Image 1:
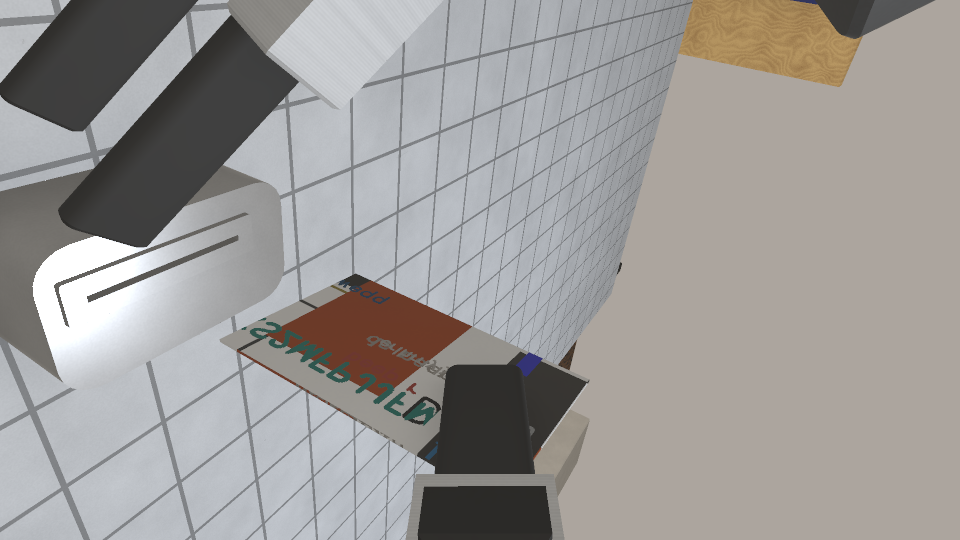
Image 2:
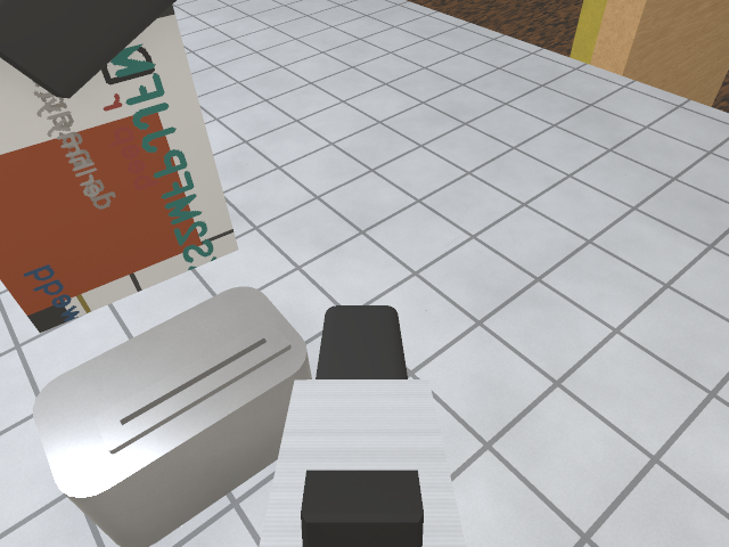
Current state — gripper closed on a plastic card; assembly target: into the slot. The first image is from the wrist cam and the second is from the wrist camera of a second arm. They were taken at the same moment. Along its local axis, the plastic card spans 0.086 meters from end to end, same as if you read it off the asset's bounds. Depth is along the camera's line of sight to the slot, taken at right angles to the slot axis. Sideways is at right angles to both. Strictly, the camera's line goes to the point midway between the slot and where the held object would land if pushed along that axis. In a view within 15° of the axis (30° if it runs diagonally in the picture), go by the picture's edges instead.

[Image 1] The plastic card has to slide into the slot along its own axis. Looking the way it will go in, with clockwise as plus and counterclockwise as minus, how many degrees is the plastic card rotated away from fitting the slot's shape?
+4.5°
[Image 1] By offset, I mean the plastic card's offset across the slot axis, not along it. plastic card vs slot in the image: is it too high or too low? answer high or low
high
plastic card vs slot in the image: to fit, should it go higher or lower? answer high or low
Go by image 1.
low
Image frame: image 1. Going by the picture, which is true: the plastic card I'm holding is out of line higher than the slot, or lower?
higher
